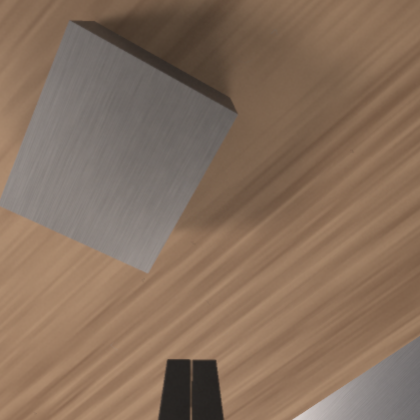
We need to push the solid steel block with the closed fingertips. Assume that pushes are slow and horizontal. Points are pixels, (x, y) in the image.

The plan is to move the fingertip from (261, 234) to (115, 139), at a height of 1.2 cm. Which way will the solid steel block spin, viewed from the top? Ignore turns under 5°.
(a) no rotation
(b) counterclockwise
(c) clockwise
a
